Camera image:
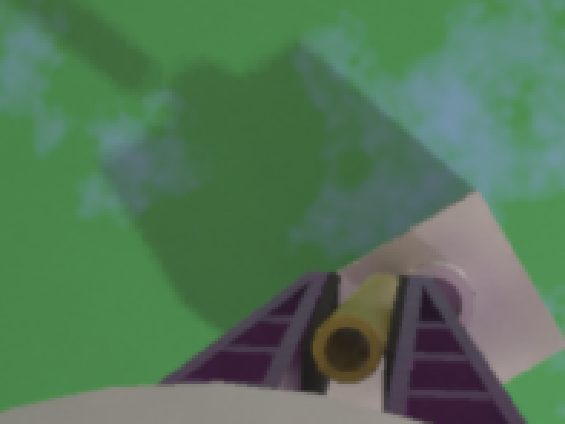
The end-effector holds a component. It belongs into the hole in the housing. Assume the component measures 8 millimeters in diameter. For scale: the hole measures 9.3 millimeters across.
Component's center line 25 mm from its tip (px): (371, 314)
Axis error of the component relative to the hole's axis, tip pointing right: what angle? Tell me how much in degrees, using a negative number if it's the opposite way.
0.0
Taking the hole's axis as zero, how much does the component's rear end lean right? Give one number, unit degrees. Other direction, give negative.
0.0
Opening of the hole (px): (434, 304)
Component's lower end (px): (382, 297)
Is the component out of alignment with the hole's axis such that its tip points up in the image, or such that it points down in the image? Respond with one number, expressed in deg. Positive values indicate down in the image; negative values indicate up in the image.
0.0
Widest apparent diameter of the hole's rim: 56 px
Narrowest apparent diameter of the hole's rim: 55 px
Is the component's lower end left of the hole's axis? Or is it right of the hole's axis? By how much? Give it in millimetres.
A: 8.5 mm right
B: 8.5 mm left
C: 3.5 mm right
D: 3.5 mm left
B
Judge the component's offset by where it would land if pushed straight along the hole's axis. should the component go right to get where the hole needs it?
yes
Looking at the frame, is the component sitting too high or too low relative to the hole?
Too high
